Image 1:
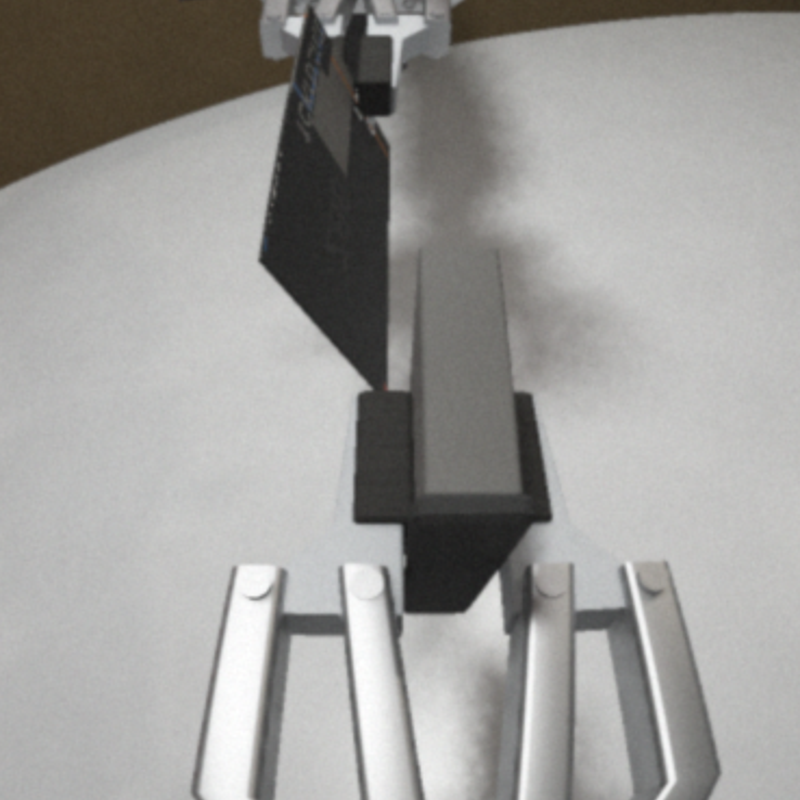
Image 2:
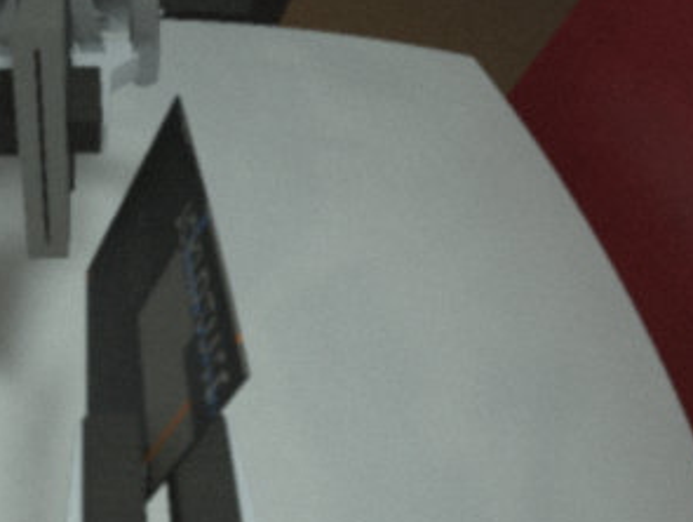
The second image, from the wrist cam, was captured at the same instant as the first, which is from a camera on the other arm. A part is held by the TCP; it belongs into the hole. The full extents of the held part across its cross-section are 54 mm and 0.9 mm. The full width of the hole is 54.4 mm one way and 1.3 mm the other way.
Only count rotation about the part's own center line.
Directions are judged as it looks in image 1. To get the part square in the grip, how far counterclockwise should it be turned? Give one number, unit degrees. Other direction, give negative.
-22
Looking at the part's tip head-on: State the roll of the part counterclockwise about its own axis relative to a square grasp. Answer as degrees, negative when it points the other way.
22
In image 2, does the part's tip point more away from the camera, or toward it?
away
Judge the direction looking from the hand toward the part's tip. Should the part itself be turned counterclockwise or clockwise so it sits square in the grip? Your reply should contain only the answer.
counterclockwise
